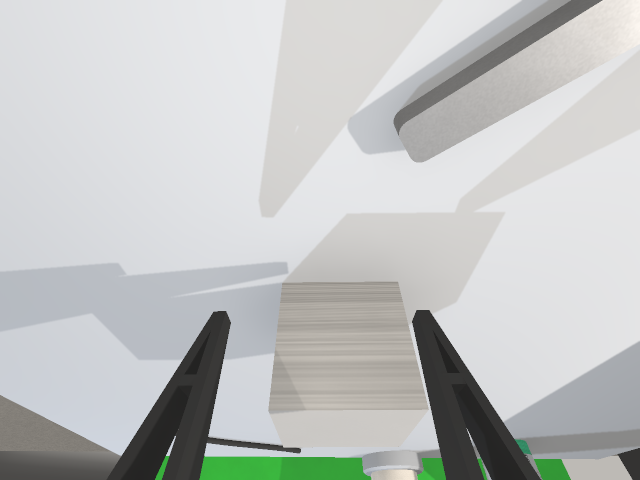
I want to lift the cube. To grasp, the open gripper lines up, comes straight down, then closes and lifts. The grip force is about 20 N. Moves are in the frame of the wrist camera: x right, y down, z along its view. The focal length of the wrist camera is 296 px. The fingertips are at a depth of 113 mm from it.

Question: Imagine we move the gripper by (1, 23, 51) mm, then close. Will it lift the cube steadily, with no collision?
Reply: No.

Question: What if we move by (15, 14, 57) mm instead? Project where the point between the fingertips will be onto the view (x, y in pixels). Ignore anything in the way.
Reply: (346, 314)

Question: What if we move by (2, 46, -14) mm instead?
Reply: (328, 463)

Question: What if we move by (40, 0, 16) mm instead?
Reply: (412, 307)
